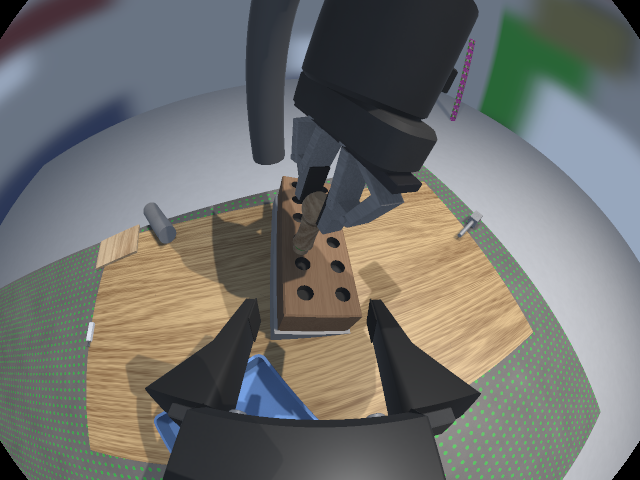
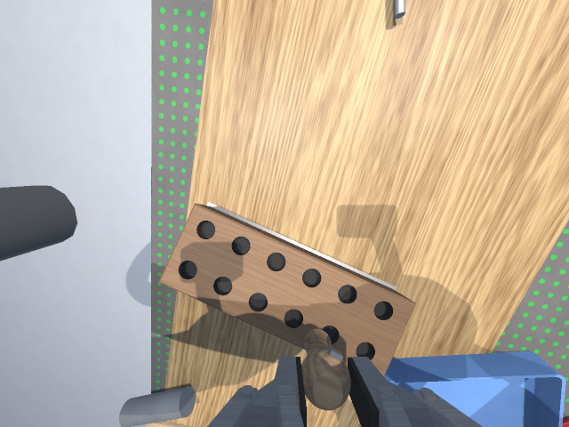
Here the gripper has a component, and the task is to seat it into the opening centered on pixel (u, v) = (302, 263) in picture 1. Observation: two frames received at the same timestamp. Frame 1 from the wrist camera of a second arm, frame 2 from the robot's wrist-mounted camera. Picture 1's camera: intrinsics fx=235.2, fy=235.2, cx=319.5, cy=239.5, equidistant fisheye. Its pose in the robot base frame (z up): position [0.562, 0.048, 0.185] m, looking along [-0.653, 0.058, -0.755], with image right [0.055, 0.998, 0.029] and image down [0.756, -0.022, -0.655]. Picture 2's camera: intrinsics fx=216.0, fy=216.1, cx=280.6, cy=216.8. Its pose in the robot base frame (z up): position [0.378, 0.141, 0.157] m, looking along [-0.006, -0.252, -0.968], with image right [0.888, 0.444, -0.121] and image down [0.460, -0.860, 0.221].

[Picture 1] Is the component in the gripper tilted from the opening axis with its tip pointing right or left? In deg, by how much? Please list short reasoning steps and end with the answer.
Tip at x=300, y=249
50 mm back along its center line: x=320, y=202
If it were straight, that would be at x=316, y=205
The difference has a component of 2.2 px right
At about 1.4 px/mm, that's 2.2 / 1.4 = 1.6 mm
Its back end leans asin(1.6 / 50) = 2° that way, so its tip points left
=> Left, 2°

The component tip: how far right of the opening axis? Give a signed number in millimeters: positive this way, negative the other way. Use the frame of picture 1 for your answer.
-6.4

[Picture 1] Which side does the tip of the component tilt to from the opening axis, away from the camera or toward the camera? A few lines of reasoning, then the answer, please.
If it were straight, the component would be seen about 41° from end-on
It's seen about 48° from end-on
Its back end leans 48 - 41 = 7° away from the camera, so its tip points toward the camera
=> Toward

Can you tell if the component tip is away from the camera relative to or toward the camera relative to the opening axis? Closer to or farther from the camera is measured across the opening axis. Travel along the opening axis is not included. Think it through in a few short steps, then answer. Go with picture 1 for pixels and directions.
Picture 1: tip at x=300, y=249, opening at x=302, y=263
Picture 2: tip at x=316, y=338, opening at x=329, y=335
Let g be the gap along the axis, d the offset away from picture 1's camera, and s the offset to the right in picture 1
s ≈ -6.4 mm
In picture 1 it looks 10.1 mm out along the axis: 0.62 g + 0.78 d + 0.02 s = 10.1
In picture 2 it looks -1.2 mm out along the axis: 0.49 g - 0.8 d - 0.35 s = -1.2
Solving: g = 6.3 mm, d = 8.1 mm
=> Away

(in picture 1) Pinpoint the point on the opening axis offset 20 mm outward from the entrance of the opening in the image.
x=308, y=248

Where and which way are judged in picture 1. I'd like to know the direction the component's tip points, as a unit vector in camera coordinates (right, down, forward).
[-0.34, 0.71, 0.62]

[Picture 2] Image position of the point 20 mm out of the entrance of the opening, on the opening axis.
x=336, y=351

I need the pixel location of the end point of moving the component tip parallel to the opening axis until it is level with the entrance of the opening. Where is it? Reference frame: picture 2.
x=315, y=333

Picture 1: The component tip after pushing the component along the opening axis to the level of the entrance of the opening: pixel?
x=298, y=253

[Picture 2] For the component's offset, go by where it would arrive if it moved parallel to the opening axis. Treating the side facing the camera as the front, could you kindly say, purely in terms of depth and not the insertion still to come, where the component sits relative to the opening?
In front of it
